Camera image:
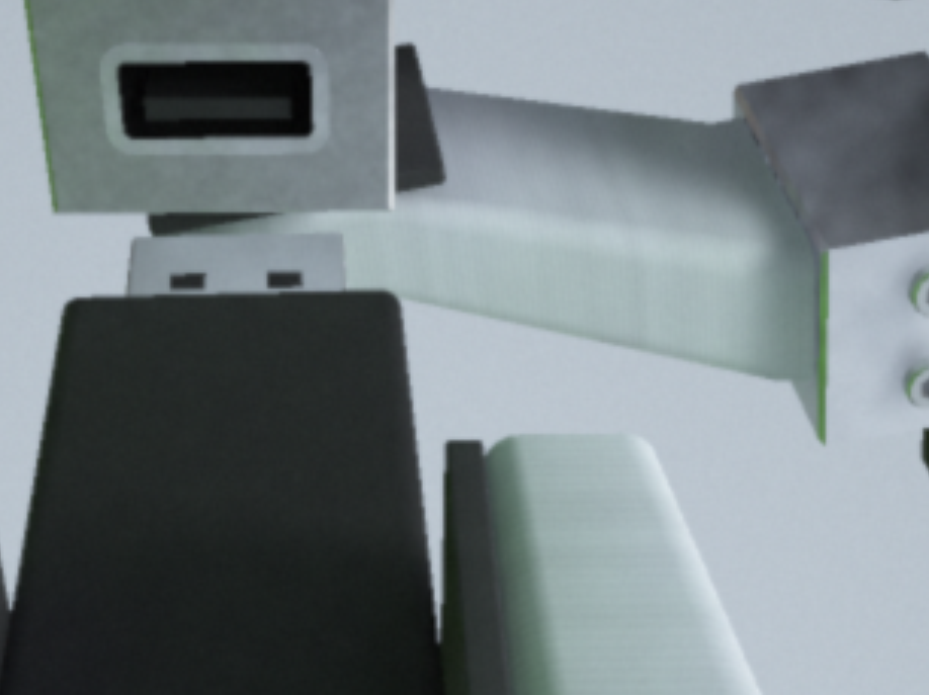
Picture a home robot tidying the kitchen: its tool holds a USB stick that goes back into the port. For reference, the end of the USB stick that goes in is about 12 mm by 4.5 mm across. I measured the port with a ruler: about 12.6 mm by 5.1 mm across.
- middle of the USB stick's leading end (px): (240, 269)
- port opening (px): (216, 100)
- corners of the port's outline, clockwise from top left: (115, 61), (311, 60), (313, 137), (123, 139)
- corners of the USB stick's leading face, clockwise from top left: (131, 235), (343, 230), (344, 302), (139, 307)
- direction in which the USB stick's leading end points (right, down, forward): [-0.06, -0.68, 0.73]
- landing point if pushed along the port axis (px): (252, 119)
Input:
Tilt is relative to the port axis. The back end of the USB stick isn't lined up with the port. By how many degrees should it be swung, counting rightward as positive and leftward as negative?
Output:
-2°
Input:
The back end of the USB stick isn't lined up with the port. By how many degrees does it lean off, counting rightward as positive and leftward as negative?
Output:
+2°
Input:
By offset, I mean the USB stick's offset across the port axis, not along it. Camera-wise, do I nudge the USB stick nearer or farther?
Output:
nearer
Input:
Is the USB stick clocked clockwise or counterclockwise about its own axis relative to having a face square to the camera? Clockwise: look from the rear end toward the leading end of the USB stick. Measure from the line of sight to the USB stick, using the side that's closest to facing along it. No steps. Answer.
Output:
counterclockwise
